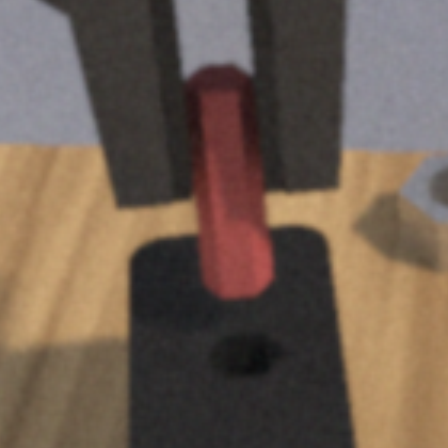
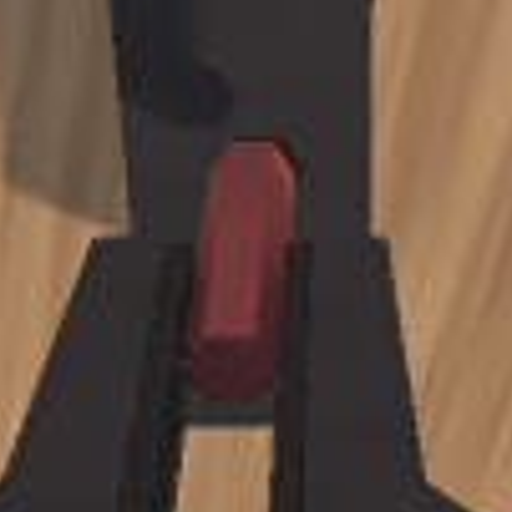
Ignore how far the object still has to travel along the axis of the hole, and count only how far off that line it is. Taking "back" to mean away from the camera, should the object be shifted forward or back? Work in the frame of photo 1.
forward

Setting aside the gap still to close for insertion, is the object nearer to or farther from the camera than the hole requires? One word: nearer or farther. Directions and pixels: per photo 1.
farther

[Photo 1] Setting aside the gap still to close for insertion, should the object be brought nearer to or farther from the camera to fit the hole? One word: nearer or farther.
nearer

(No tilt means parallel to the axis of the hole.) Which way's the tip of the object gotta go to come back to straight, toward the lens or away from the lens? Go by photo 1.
Away

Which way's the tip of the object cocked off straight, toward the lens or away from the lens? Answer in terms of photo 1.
Toward
